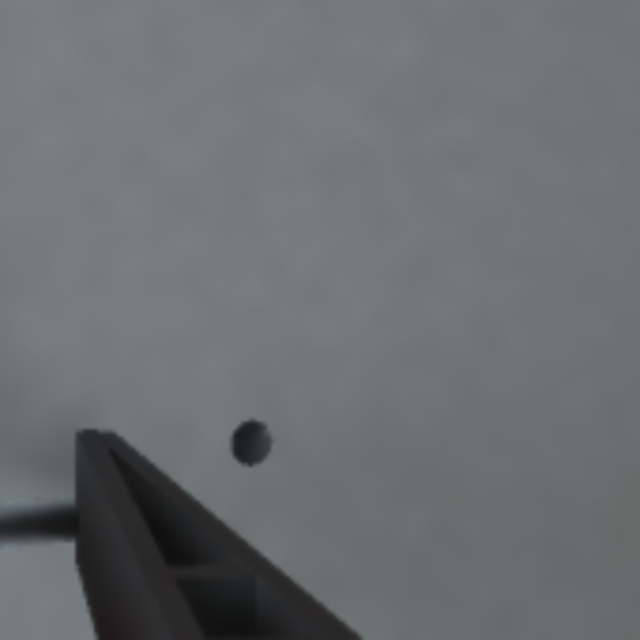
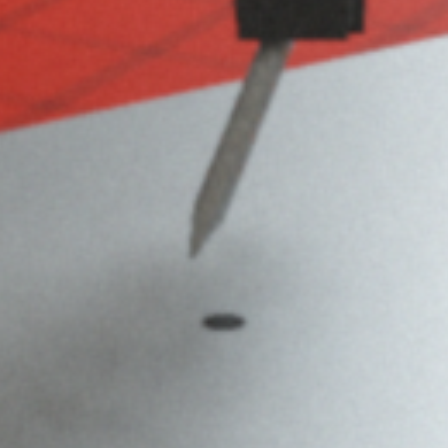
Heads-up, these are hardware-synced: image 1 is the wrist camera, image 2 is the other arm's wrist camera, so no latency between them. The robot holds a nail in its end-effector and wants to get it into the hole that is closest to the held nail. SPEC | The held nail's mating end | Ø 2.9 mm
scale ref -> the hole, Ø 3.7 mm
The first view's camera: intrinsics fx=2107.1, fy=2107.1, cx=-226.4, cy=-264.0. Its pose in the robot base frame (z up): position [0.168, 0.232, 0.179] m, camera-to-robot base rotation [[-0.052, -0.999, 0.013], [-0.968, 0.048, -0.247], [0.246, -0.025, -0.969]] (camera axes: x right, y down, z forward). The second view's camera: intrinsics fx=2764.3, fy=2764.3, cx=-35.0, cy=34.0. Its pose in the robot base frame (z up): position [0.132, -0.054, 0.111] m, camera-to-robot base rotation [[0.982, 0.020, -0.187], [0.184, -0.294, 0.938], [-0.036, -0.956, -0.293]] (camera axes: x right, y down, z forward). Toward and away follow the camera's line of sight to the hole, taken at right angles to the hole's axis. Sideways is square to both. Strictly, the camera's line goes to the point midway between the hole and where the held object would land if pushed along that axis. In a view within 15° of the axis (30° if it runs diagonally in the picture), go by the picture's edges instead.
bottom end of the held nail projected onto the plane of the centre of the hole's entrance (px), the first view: [162, 500]
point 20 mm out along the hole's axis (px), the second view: [221, 89]

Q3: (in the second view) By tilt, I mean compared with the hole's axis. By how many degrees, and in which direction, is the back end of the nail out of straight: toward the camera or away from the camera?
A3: 44°, away from the camera

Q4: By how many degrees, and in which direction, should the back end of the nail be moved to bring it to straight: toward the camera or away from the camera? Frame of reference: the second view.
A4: 44°, toward the camera
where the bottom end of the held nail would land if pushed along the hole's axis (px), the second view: [191, 283]
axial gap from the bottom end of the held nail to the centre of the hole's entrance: 2 mm
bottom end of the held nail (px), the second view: [190, 257]
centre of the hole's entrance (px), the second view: [223, 322]

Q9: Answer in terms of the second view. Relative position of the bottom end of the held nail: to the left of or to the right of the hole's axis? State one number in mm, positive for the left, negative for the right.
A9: 3

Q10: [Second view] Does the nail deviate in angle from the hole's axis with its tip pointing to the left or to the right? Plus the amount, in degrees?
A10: 21 deg left

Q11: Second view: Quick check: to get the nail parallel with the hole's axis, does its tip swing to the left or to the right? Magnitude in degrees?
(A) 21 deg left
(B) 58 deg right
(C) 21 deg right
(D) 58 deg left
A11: C
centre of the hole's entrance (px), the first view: [251, 443]
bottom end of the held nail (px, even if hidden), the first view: [175, 509]
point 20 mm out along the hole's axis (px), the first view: [380, 526]
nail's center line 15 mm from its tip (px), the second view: [251, 106]
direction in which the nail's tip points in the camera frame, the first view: [0.51, 0.27, 0.82]
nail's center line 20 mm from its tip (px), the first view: [76, 518]

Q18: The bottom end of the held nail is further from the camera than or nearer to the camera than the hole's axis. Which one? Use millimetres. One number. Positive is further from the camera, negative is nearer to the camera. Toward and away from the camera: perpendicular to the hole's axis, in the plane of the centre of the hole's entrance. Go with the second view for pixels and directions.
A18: 8

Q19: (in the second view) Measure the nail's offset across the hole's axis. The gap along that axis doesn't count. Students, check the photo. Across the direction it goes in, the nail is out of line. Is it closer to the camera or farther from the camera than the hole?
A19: Farther

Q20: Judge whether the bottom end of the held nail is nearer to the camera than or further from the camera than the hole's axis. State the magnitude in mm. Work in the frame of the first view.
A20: 4 mm nearer
